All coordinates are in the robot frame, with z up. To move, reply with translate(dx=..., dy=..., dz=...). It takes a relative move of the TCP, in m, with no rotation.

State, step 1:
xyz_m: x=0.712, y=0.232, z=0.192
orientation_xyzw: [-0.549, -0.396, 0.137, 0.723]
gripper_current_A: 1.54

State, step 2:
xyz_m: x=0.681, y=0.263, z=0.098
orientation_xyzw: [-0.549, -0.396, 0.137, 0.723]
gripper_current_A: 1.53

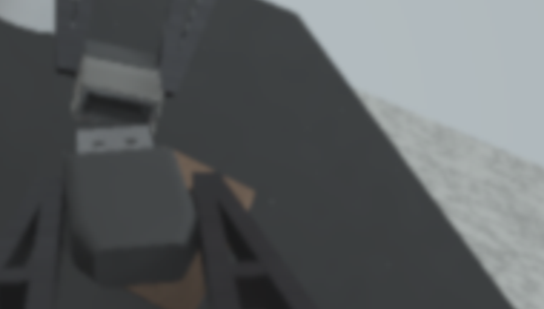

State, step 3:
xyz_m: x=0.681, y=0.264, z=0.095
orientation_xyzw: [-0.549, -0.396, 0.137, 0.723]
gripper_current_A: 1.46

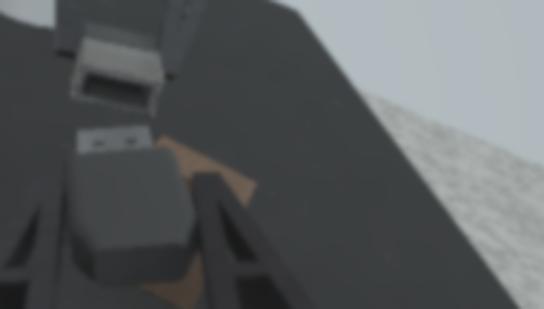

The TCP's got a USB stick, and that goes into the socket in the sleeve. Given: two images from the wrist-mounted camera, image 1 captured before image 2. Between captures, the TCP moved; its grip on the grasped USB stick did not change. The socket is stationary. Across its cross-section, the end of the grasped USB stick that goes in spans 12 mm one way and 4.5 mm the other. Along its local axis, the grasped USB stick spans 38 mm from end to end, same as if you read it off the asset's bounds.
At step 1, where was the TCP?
x=0.712, y=0.232, z=0.192
